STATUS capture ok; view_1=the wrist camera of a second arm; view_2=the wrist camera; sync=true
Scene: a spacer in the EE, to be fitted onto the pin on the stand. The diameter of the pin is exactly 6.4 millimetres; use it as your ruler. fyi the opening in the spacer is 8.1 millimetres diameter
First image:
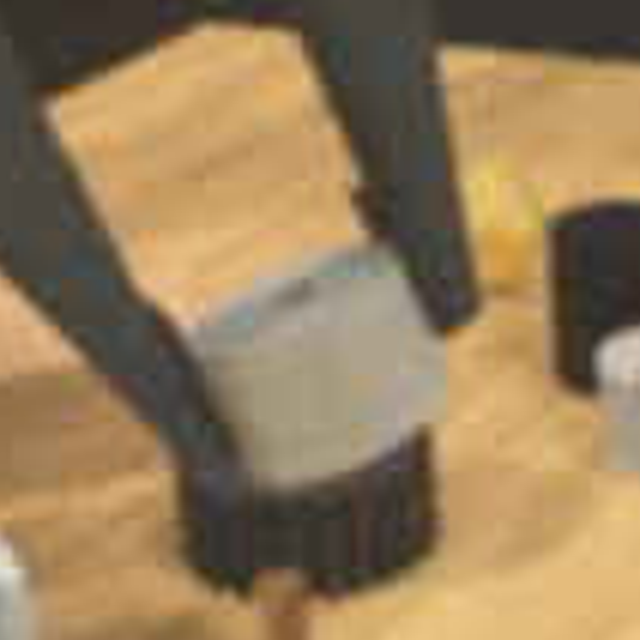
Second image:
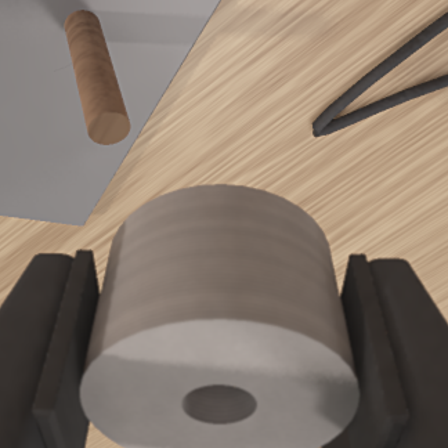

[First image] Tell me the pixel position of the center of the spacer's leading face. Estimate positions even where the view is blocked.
[350, 425]
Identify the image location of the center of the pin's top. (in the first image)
[279, 580]
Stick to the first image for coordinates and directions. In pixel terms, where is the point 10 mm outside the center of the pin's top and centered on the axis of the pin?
[272, 515]
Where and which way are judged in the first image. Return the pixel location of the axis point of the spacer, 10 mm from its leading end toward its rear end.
[318, 360]
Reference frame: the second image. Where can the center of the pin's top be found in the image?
[109, 129]
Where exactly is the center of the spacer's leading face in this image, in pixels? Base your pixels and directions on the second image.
[220, 267]
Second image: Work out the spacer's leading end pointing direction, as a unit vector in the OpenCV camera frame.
[0.01, -0.61, 0.79]
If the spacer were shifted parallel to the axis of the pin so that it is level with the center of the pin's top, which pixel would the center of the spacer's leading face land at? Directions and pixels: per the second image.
[176, 147]
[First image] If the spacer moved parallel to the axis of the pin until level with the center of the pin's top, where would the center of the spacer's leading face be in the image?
[365, 583]
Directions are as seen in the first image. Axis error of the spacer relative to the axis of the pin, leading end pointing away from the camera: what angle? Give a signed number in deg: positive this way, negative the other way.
-3
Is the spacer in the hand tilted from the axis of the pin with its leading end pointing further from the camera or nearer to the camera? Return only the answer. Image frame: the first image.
nearer
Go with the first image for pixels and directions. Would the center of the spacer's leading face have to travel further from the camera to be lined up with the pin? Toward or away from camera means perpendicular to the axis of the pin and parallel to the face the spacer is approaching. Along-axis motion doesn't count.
yes
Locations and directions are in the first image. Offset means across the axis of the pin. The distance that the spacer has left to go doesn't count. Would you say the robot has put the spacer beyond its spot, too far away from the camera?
No
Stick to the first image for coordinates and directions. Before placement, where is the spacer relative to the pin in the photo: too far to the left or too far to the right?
It's too far to the right.
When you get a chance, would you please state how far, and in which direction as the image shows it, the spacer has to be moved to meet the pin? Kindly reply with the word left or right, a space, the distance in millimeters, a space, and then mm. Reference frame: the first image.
left 11.6 mm
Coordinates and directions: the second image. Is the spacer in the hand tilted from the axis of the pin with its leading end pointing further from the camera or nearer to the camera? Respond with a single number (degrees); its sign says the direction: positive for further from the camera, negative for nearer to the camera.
11
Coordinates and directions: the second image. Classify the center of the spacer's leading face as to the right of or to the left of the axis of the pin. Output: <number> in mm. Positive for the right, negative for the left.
9.0
